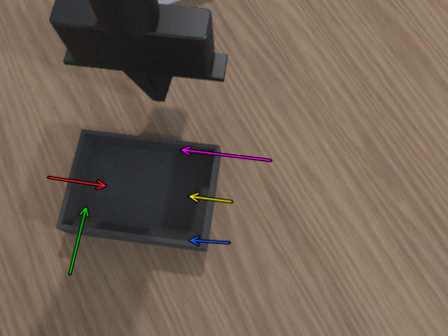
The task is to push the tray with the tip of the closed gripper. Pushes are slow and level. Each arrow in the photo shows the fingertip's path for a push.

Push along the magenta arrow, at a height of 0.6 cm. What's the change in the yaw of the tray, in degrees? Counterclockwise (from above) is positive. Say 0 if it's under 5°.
21
